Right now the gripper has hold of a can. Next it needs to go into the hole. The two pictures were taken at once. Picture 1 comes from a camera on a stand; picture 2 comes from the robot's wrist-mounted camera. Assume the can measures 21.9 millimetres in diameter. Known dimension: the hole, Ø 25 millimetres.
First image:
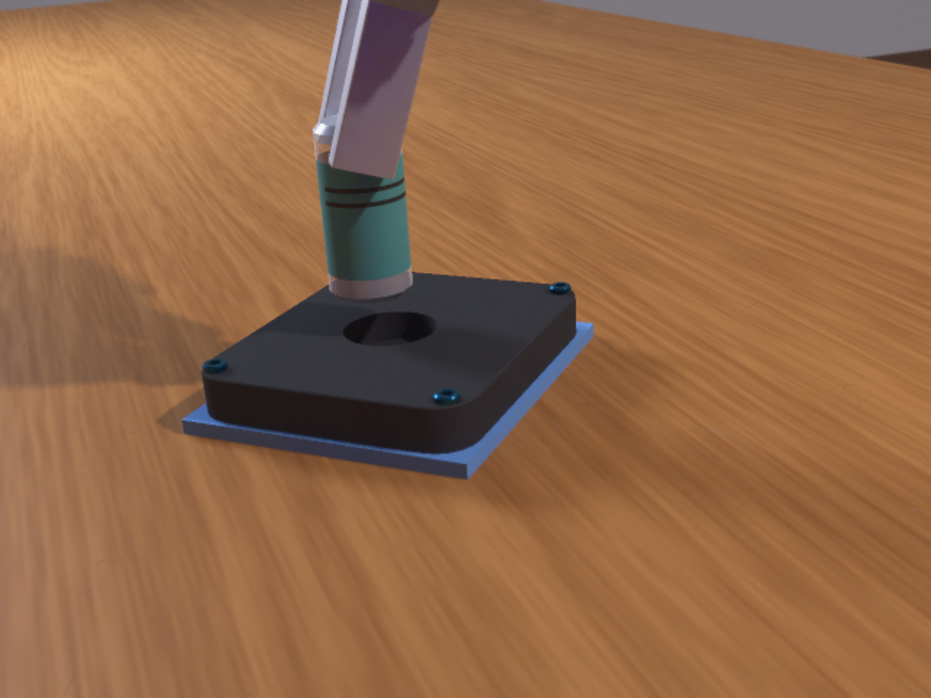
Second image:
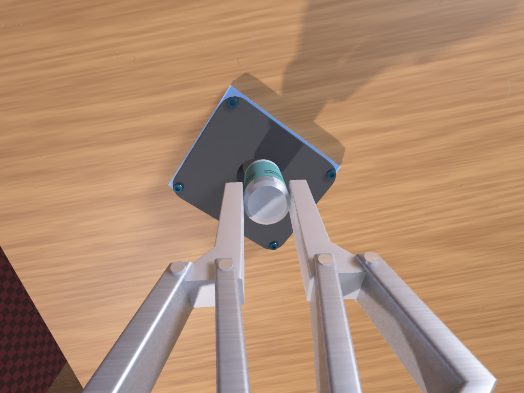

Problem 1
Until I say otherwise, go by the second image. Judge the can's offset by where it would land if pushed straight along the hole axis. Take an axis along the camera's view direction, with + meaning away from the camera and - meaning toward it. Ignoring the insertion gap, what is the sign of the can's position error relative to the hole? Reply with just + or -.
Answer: -

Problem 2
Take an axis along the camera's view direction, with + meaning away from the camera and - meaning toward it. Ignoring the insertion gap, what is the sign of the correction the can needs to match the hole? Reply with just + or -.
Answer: +

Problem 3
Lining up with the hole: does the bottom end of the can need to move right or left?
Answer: Left
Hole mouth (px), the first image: (390, 328)
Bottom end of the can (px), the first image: (371, 291)
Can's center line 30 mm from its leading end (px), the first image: (361, 180)
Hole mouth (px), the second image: (255, 177)
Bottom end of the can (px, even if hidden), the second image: (262, 176)
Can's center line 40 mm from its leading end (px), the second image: (266, 200)
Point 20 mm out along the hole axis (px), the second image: (256, 187)
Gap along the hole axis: 9 mm
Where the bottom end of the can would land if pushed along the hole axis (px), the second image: (262, 172)
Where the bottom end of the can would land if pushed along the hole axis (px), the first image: (374, 324)

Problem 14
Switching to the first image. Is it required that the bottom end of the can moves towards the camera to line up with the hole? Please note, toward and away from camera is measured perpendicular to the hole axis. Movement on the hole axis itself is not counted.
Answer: Yes

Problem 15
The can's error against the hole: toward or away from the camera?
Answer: Away
